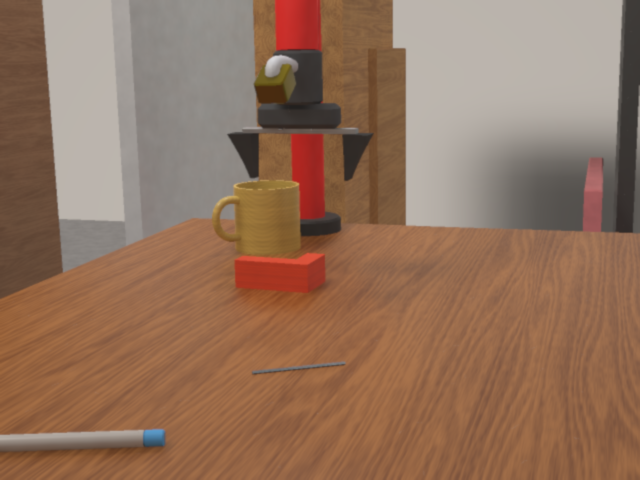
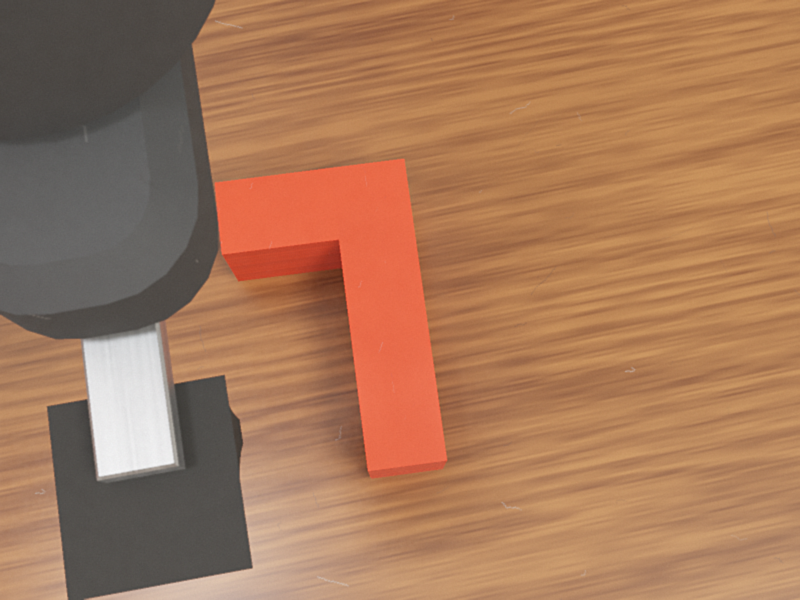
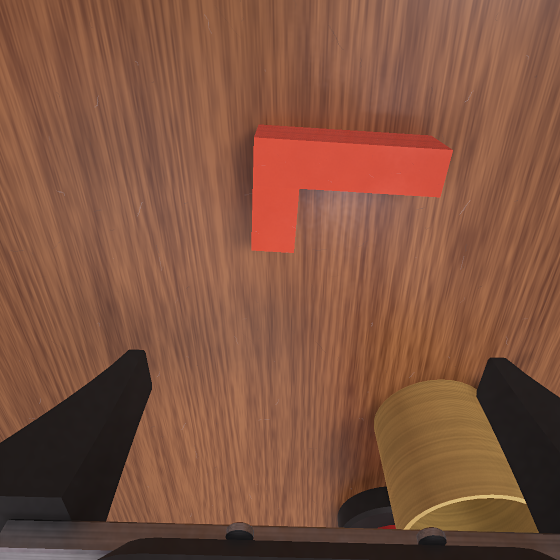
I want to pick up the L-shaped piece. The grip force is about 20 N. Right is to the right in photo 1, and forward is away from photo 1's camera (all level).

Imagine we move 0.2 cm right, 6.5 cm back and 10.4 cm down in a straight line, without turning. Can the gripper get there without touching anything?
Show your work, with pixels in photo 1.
Path of the gripper's tip: [300, 178] to [304, 287]
Height above the table: 11.3 cm to 0.8 cm
After 9.7 cm, a finger hits the L-shaped piece at [256, 261].
Answer: No
